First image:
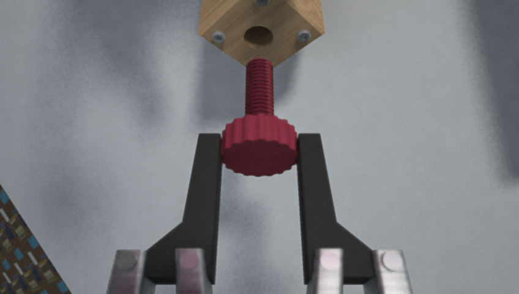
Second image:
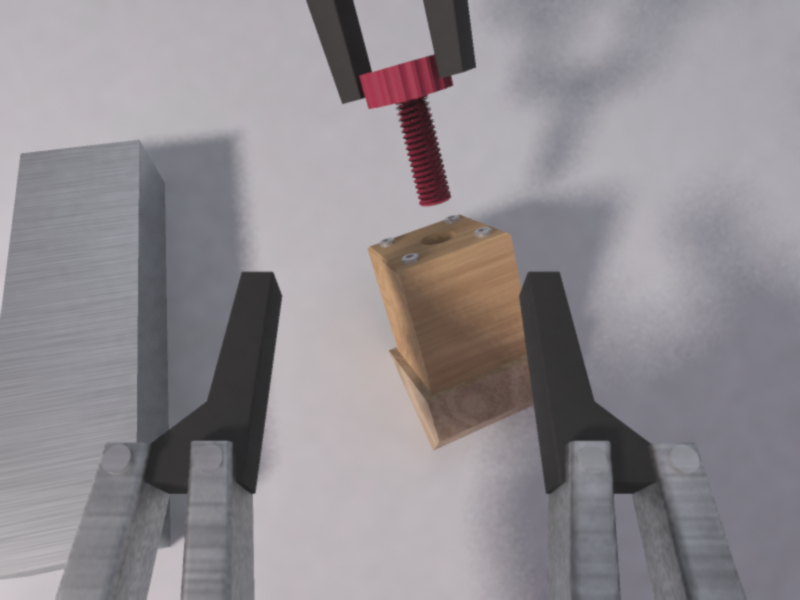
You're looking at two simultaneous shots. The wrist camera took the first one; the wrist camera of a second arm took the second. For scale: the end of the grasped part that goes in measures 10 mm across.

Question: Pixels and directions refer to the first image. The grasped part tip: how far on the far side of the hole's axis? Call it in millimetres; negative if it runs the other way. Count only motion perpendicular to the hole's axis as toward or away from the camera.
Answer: 4.7

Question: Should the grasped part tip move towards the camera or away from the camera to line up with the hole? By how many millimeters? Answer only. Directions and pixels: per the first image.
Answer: Towards, 4.7 mm
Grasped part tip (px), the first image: (259, 66)
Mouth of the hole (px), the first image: (258, 38)
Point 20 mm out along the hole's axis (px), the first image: (258, 79)
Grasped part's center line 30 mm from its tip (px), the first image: (259, 136)
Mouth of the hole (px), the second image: (438, 237)
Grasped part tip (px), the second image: (435, 201)
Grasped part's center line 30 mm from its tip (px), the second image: (410, 96)
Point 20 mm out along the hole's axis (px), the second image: (421, 171)
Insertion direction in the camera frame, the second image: [0.25, 0.89, 0.37]
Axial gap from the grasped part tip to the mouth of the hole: 9.7 mm
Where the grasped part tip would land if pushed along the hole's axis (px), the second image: (442, 232)
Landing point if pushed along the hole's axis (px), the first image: (259, 47)
